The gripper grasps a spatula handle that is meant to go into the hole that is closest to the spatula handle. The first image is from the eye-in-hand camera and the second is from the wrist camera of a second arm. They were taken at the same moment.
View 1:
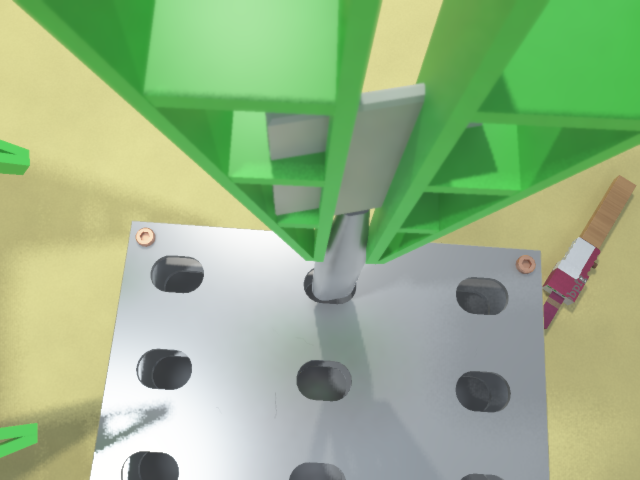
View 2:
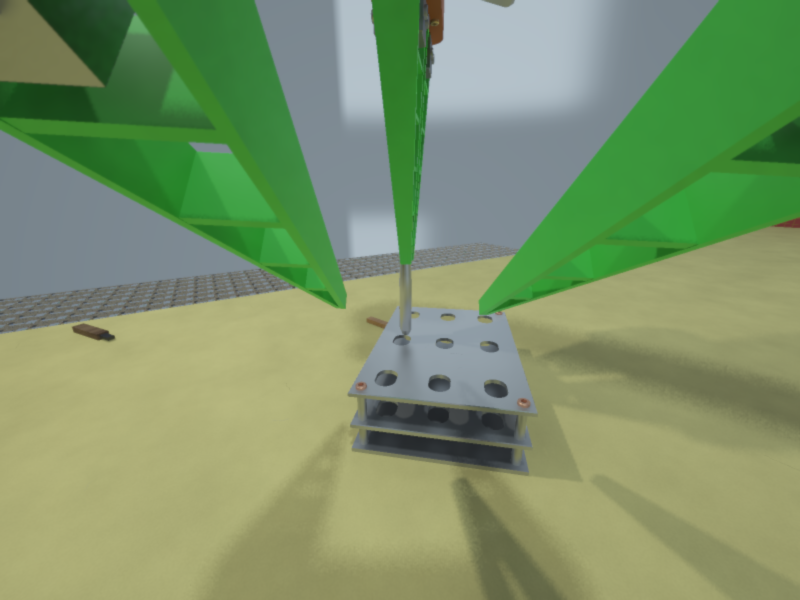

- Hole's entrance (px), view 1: (330, 285)
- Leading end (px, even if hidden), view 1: (332, 289)
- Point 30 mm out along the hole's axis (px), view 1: (335, 260)
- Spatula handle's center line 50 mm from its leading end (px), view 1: (345, 241)
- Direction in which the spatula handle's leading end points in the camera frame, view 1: [-0.04, 0.29, 0.96]
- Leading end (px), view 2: (405, 332)
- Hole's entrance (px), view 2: (401, 340)
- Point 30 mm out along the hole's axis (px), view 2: (401, 298)
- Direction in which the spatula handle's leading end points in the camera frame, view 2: [0.01, 0.95, 0.31]
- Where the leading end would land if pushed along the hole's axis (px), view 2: (405, 339)
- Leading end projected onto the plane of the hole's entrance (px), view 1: (331, 292)
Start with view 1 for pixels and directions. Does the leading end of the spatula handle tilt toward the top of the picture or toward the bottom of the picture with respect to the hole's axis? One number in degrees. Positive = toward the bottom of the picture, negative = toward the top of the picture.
0
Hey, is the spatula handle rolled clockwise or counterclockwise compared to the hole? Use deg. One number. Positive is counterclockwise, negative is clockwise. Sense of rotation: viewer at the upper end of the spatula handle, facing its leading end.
15
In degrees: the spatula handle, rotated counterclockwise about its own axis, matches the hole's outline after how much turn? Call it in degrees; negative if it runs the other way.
-15
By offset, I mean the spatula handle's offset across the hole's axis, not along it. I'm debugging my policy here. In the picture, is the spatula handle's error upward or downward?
Downward
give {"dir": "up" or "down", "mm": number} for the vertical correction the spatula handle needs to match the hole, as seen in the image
{"dir": "up", "mm": 2.5}
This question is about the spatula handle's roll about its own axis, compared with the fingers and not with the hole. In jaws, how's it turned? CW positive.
-13°
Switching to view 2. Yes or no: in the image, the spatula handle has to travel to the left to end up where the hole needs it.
Yes
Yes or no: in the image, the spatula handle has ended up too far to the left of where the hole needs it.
No
